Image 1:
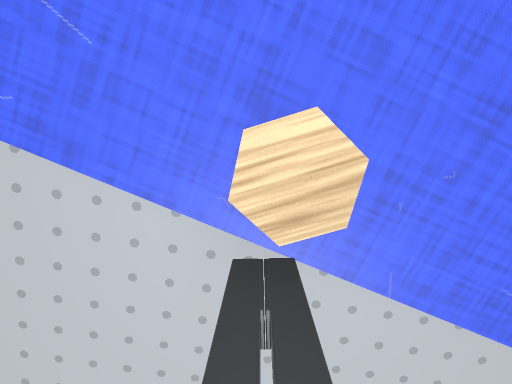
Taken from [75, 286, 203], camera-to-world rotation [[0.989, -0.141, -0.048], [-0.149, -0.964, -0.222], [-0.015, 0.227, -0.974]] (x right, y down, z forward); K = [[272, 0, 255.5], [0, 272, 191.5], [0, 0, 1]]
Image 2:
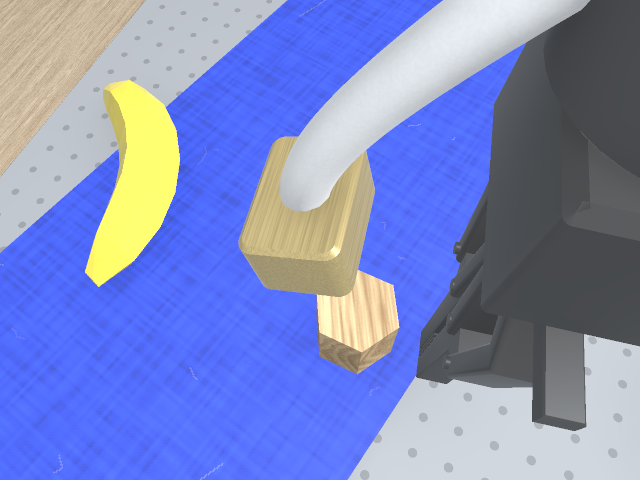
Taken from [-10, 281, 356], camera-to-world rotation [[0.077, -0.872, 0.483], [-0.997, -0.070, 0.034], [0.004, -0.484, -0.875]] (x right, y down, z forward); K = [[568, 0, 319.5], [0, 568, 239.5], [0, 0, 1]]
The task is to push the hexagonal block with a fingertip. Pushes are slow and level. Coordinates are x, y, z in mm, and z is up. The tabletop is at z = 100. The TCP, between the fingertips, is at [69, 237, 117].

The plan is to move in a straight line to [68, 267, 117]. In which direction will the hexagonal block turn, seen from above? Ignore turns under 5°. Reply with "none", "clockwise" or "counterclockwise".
clockwise

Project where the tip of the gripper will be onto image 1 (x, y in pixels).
[248, 191]

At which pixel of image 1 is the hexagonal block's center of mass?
[290, 171]

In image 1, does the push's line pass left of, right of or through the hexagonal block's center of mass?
Left of it
